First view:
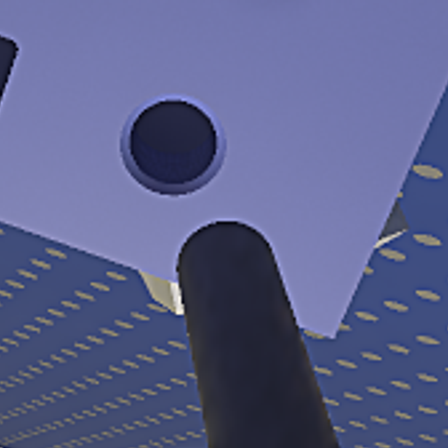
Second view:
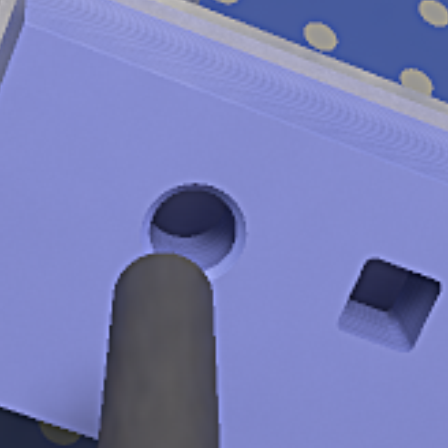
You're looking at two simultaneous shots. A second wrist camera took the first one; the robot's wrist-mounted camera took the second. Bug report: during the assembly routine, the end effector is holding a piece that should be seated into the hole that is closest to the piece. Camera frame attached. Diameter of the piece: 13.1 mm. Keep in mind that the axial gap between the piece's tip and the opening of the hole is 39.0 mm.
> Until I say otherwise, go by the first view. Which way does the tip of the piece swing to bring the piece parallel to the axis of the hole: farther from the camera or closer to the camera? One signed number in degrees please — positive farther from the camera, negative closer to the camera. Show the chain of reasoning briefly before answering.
Tip at [225, 264]
50 mm back along its center line: [268, 431]
If it were straight, that would be at [236, 431]
The difference has a component of 1.5 px farther from the camera
At about 8.57 px/mm, that's 1.5 / 8.57 = 0.2 mm
Its tail end leans asin(0.2 / 50) = 0° that way
Answer: 0
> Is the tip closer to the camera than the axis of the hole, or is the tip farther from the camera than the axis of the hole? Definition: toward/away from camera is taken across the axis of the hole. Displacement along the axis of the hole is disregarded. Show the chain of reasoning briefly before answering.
The first view: tip at [225, 264], hole at [173, 145]
The second view: tip at [163, 296], hole at [193, 234]
Let g be the gap along the axis, d the offset away from the first view's camera, and s the offset to the right in the first view
s ≈ 6.9 mm
In the first view it looks 15.6 mm out along the axis: 0.28 g + 0.96 d - 0.05 s = 15.6
In the second view it looks 7.0 mm out along the axis: 0.34 g - 0.92 d - 0.2 s = 7.0
Solving: g = 38.9 mm, d = 5.3 mm
Answer: farther
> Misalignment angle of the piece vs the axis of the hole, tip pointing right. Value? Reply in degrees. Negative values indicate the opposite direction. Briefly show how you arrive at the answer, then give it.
Tip at [225, 264]
50 mm back along its center line: [268, 431]
If it were straight, that would be at [236, 431]
The difference has a component of 32.5 px right
At about 9.52 px/mm, that's 32.5 / 9.52 = 3.4 mm
Its tail end leans asin(3.4 / 50) = 4° that way, so its tip points left
Answer: -4
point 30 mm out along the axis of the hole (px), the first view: [172, 207]
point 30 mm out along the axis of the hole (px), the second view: [210, 306]
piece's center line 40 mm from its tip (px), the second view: [159, 429]
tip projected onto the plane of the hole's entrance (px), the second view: [148, 203]
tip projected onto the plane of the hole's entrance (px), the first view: [219, 176]
